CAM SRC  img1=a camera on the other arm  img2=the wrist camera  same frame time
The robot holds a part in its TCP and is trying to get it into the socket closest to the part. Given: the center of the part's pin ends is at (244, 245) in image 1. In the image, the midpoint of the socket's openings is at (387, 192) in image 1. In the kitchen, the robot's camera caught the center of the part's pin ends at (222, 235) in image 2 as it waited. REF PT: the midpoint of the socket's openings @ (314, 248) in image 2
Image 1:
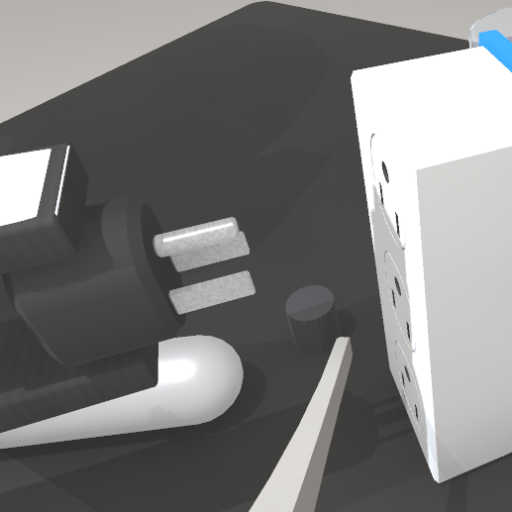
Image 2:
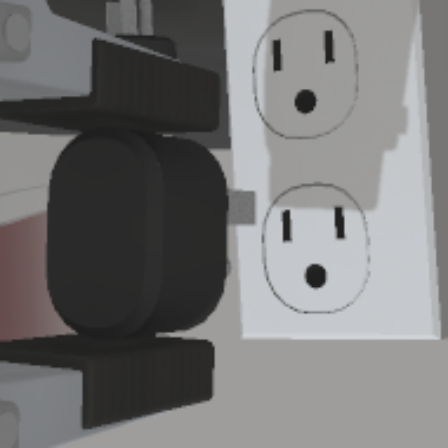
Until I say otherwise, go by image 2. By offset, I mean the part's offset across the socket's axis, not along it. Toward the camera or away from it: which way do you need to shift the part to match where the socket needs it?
Toward
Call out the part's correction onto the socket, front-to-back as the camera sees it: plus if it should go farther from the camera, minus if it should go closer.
-1.3 mm
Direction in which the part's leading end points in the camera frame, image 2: [0.53, 0.05, 0.85]
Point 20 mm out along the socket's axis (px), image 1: (302, 214)
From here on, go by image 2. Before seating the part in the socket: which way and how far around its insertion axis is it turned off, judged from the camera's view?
clockwise 4°
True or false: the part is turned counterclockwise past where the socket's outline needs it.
False
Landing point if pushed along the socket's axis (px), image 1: (390, 206)
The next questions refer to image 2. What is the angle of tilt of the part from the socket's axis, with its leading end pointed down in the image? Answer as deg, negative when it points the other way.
+1
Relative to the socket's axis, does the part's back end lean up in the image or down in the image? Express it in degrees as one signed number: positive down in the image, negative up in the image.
-1
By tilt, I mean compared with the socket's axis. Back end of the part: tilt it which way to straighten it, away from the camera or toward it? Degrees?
Away from the camera, 3°
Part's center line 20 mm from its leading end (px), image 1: (146, 270)
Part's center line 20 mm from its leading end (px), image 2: (165, 234)
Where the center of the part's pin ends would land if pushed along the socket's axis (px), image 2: (307, 233)
